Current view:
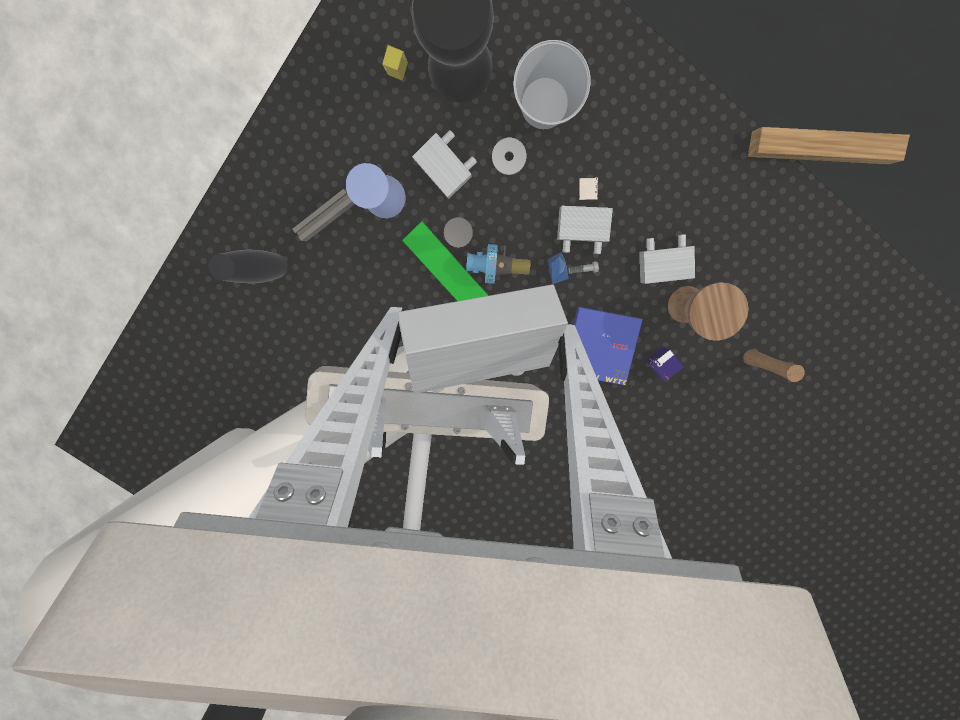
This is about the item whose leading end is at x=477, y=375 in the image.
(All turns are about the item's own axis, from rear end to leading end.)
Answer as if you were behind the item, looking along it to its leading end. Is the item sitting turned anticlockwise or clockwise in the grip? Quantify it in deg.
Anticlockwise, 19°
